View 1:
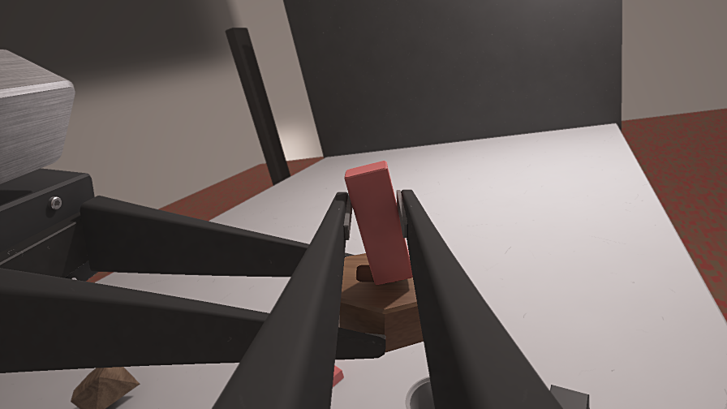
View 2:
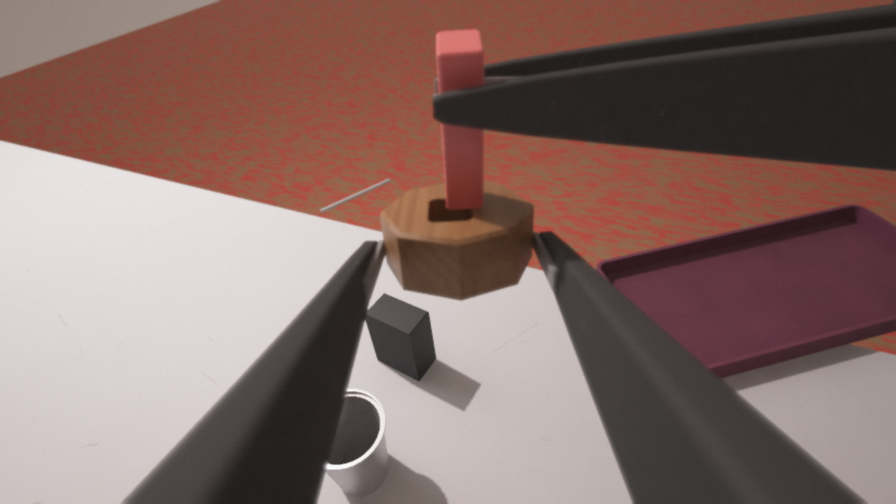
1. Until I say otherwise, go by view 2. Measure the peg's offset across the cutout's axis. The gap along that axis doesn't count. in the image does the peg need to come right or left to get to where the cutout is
left

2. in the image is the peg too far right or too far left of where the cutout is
too far right

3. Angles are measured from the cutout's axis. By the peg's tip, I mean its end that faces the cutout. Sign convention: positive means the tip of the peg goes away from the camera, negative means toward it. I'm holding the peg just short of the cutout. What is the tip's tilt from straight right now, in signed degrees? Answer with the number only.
15

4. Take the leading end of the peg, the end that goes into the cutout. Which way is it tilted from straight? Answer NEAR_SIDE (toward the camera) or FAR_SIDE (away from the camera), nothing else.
FAR_SIDE

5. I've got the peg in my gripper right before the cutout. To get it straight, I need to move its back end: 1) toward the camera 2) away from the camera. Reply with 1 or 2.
2

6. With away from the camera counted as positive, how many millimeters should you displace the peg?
-5 mm
